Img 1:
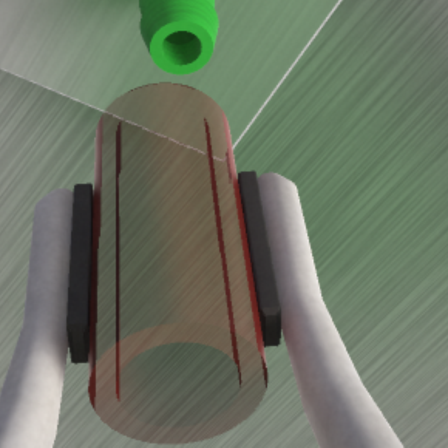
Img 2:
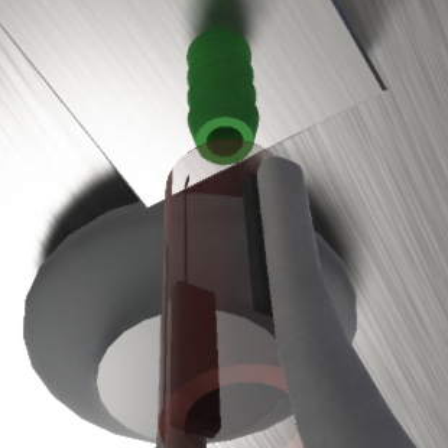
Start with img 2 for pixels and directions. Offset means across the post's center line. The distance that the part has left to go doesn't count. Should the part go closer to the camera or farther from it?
Farther

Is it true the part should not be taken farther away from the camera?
No

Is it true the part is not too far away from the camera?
Yes
